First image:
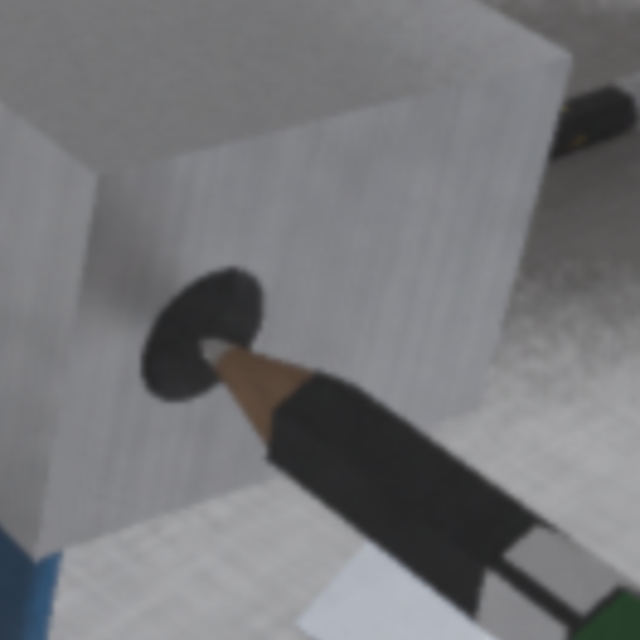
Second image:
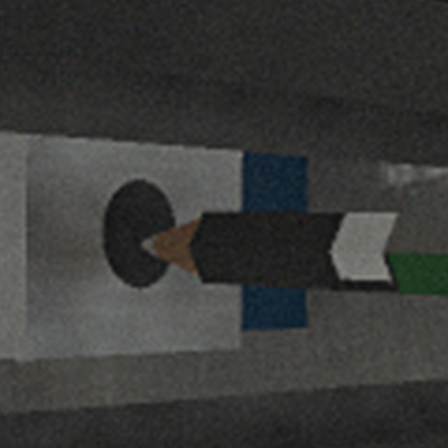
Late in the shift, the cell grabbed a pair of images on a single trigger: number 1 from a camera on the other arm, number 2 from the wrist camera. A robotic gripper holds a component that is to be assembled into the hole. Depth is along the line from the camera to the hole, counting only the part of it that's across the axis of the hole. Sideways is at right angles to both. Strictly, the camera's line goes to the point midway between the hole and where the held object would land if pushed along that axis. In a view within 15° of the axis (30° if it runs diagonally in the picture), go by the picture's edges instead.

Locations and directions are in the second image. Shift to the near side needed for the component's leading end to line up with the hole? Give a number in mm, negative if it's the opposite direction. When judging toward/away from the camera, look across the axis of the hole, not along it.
-0.5
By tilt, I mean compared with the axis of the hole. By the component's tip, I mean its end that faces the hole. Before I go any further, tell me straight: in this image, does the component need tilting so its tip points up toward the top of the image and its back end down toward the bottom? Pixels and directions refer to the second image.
No
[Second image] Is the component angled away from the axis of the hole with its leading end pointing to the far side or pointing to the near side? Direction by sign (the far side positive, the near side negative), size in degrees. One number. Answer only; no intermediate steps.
4
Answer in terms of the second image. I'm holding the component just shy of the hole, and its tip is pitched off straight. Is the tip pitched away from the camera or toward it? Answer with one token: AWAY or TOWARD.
AWAY
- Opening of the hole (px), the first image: [203, 335]
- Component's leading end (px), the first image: [203, 342]
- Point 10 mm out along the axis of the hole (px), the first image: [304, 417]
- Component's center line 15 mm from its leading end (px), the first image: [358, 457]
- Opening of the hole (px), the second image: [140, 233]
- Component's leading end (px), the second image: [144, 244]
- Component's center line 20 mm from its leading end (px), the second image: [288, 249]
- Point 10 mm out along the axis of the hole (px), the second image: [213, 232]
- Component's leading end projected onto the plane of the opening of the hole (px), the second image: [136, 244]
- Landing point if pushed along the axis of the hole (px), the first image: [192, 333]
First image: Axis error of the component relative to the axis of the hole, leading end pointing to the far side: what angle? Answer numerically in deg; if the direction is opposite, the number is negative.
4
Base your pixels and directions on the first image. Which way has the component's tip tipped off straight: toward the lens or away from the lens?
Away from the lens, by 4°.
